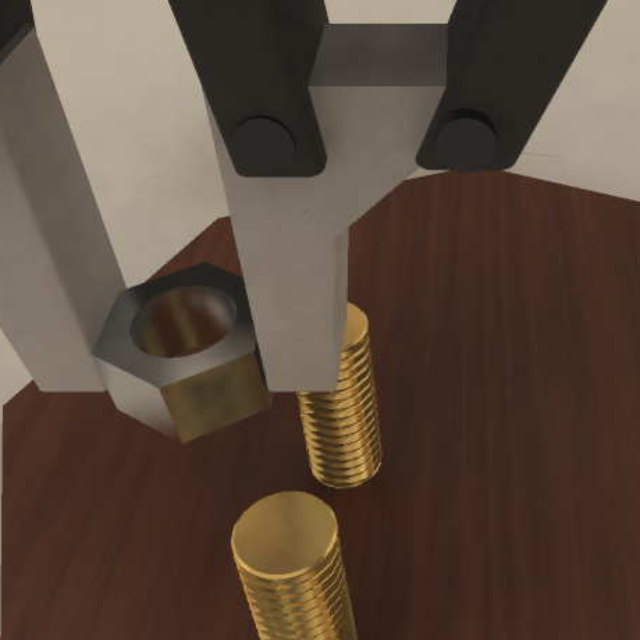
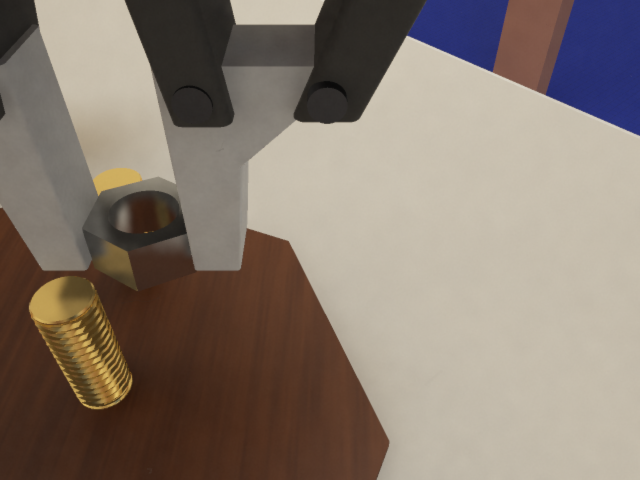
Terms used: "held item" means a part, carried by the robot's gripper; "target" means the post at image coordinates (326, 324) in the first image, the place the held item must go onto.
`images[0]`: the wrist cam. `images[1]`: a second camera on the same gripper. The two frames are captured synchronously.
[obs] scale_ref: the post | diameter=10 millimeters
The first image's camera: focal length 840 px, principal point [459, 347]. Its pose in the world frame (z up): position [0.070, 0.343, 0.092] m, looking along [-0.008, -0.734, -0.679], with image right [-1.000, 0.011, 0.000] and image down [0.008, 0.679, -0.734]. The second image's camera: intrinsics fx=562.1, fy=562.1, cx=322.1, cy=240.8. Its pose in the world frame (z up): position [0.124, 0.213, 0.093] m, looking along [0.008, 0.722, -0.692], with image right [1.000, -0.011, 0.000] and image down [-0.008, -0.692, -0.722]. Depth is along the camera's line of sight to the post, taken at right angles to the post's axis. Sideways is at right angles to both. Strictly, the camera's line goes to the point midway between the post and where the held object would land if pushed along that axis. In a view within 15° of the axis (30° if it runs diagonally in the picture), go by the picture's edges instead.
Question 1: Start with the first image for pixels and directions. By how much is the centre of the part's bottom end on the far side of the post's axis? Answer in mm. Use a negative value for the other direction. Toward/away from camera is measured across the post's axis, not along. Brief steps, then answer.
The first image: bottom at [204, 377], post at [326, 324]
The second image: bottom at [153, 251], post at [61, 297]
Let g be the gap along the axis, d the offset away from the first image's camera, and s the offset to the right in the first image
s ≈ -14.2 mm
In the first image it looks -3.9 mm out along the axis: 0.76 g + 0.65 d + 0.06 s = -3.9
In the second image it looks 0.9 mm out along the axis: 0.72 g - 0.66 d + 0.22 s = 0.9
Solving: g = 0.6 mm, d = -5.4 mm
Final answer: -5.4
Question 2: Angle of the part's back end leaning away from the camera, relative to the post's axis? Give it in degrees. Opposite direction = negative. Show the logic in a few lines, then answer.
Bottom at [204, 377]
10 mm back along its center line: [179, 309]
If it were straight, that would be at [184, 306]
The difference has a component of 1.7 px nearer to the camera
At about 6.22 px/mm, that's 1.7 / 6.22 = 0.3 mm
Its back end leans asin(0.3 / 10) = 2° that way, so its bottom points further from the camera
Final answer: -2
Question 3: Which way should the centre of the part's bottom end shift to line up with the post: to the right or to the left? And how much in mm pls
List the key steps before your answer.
Bottom at [204, 377], post at [326, 324]
Gap along the axis ≈ 0.6 mm
Pushed straight on, it lands at [205, 381]
Its miss has a component of 129.9 px to the left
Scale that way ≈ 9.12 px/mm
Offset = 129.9 / 9.12 = 14.2 mm
Final answer: Right, 14.2 mm
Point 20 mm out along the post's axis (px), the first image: [305, 174]
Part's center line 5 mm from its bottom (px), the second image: [148, 228]
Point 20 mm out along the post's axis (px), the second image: [11, 195]
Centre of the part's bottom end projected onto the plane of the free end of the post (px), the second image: [153, 254]
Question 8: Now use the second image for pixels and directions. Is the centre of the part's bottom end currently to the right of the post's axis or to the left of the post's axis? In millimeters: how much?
Right, 15.1 mm
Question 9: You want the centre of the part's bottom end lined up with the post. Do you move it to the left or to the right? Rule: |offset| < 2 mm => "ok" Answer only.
Left
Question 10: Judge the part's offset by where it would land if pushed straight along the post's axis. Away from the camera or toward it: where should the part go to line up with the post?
Toward it
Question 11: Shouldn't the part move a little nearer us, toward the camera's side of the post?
Yes
